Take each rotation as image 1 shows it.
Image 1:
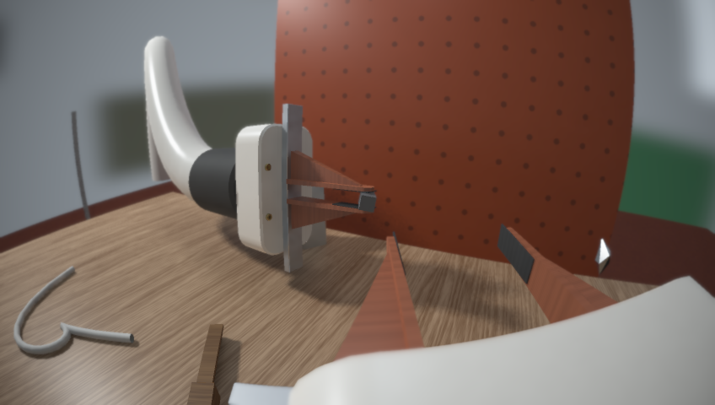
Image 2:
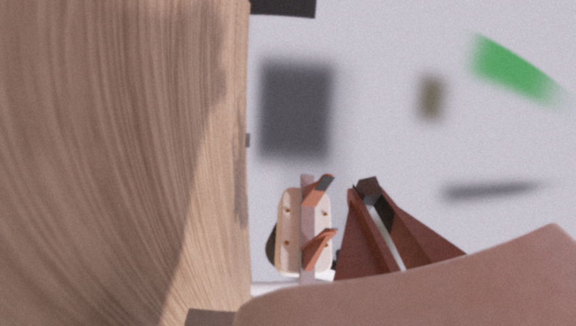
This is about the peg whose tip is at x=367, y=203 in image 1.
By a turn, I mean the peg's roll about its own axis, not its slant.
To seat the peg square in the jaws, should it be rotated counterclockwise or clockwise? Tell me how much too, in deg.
Counterclockwise, 9°
